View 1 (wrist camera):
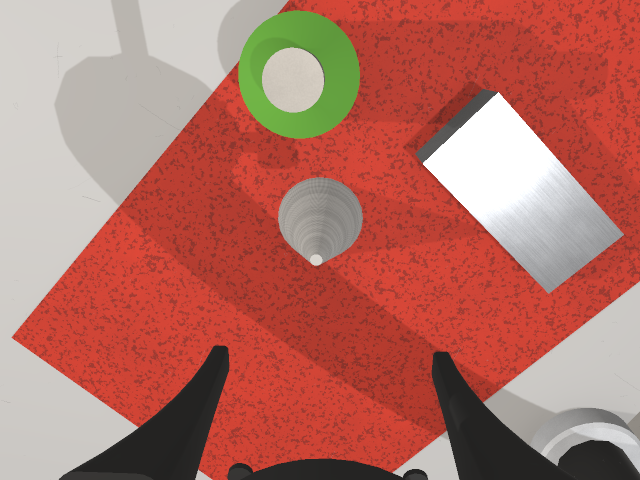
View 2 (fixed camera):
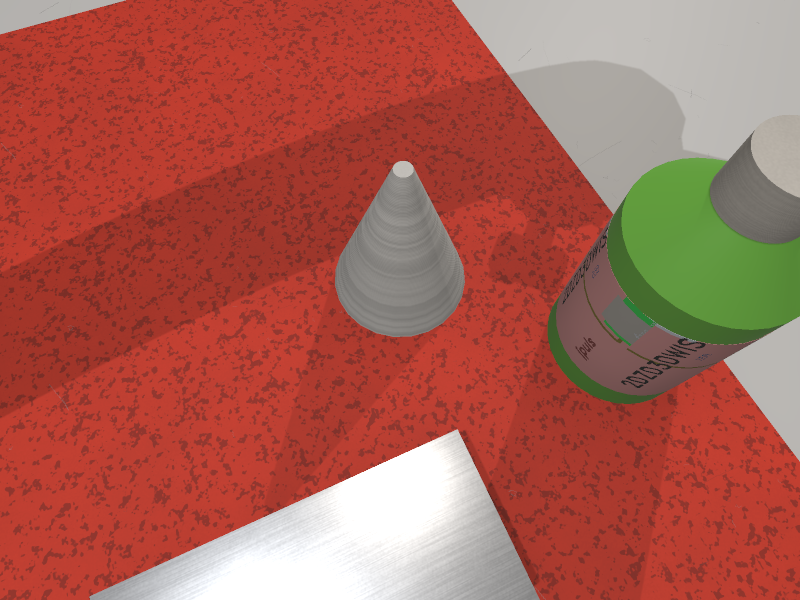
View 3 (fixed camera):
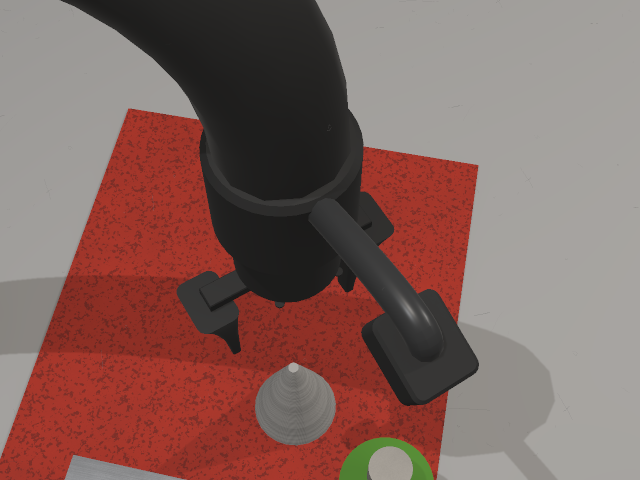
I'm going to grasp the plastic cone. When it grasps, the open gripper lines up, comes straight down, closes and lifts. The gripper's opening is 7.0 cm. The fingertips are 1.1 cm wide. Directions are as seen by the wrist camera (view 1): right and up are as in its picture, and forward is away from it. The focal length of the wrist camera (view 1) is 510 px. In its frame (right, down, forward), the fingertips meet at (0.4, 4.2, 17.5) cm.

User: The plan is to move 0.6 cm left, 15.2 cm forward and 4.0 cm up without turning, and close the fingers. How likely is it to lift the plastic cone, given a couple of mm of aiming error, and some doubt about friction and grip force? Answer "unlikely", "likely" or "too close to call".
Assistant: likely

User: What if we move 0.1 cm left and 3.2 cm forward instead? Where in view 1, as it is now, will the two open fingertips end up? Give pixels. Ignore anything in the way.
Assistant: (241, 339) and (413, 344)

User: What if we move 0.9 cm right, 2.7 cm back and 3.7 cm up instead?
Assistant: (242, 254) and (483, 259)

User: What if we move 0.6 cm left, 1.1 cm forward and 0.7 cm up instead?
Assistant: (216, 331) and (408, 337)

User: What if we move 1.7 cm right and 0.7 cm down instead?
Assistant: (279, 378) and (483, 384)

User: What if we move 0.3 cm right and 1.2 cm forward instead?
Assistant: (242, 350) and (432, 355)

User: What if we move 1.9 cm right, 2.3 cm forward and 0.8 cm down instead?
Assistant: (288, 365) and (468, 370)

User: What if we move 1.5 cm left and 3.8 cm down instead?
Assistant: (186, 467) and (389, 474)

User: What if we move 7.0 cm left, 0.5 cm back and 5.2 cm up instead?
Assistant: (17, 207) and (225, 211)
